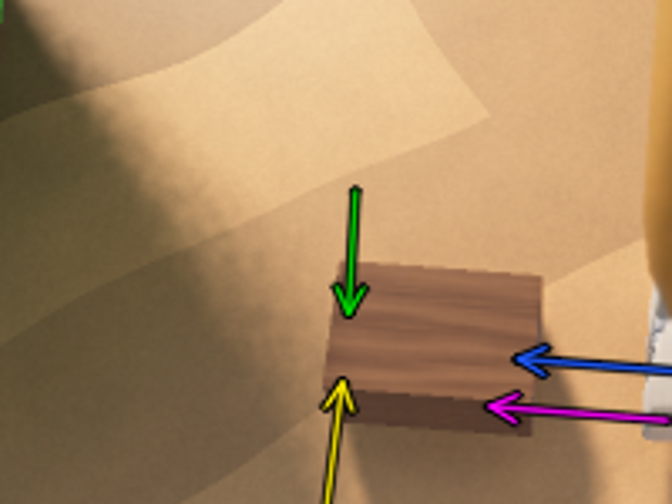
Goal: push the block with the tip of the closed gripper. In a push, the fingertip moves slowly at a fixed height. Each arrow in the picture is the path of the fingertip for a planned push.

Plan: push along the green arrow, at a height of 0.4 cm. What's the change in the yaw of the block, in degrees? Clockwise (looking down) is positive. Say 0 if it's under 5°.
-37
